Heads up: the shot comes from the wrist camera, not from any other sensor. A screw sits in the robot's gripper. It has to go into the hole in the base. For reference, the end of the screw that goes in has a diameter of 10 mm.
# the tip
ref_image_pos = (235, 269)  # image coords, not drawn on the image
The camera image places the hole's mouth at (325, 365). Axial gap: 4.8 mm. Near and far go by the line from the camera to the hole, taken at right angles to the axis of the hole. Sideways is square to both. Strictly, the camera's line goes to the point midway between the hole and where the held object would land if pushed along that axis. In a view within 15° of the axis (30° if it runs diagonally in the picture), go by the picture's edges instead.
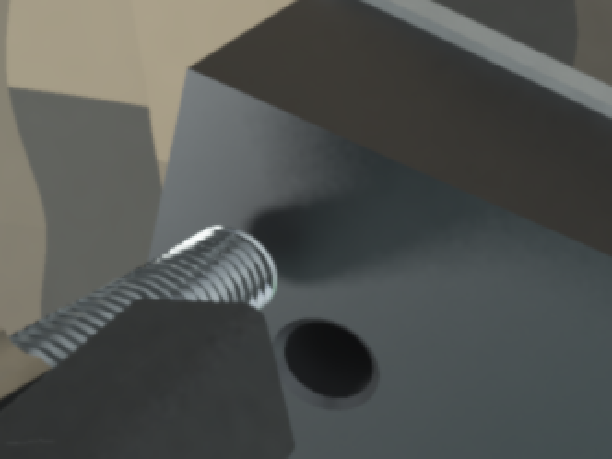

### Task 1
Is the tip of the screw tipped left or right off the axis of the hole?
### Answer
right
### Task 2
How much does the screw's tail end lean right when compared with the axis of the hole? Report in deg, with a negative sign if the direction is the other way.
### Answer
-7
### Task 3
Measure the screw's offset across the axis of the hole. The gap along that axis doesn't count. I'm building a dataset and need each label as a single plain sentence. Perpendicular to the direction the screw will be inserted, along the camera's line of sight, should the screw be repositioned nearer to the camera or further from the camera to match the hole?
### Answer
It should be repositioned further from the camera.
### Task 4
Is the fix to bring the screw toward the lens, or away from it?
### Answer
Away from the lens, 6.9 mm.
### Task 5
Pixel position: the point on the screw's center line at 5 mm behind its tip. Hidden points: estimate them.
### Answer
(211, 284)
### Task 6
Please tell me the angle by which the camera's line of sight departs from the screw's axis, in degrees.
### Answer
35
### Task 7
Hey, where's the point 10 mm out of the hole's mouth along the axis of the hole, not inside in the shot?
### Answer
(292, 408)
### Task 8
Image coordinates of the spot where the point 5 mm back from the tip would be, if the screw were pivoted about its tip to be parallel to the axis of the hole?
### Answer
(215, 289)
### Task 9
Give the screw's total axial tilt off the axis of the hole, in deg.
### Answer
7
